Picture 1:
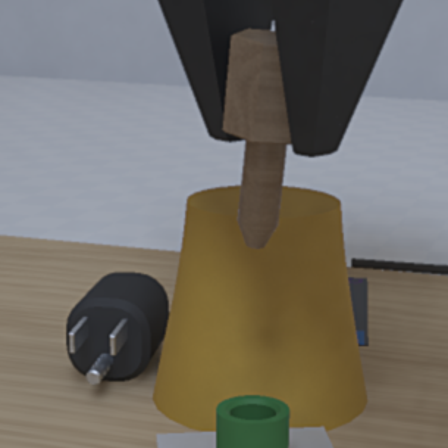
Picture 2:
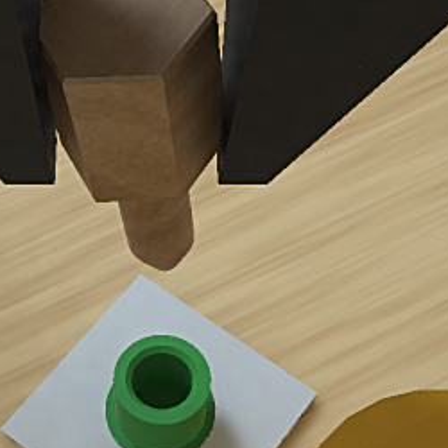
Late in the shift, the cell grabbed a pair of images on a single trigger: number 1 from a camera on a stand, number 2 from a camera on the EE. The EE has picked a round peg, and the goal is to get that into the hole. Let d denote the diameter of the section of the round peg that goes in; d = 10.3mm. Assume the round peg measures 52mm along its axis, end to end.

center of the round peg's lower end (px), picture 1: (255, 245)
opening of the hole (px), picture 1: (253, 409)
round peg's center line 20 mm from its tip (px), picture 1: (263, 168)
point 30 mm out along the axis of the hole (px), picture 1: (254, 299)
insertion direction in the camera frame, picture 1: [-0.03, 0.96, 0.29]
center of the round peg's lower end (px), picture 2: (165, 258)
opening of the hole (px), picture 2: (162, 378)
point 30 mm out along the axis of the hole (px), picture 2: (166, 306)
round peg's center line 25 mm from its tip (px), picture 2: (146, 160)
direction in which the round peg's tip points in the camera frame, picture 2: [0.13, 0.48, 0.87]
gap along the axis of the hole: 44.5 mm
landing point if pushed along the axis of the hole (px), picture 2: (159, 374)
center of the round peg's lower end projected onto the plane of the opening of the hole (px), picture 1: (252, 410)

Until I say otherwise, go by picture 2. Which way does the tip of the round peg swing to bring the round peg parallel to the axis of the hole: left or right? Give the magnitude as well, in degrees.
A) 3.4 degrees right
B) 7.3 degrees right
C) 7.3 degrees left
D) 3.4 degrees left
C

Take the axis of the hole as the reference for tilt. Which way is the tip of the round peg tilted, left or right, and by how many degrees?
Right, 7.3 degrees

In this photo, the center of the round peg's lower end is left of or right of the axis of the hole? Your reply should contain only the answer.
left

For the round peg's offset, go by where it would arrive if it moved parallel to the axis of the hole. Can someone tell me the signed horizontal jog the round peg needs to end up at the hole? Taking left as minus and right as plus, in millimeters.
+0.6 mm
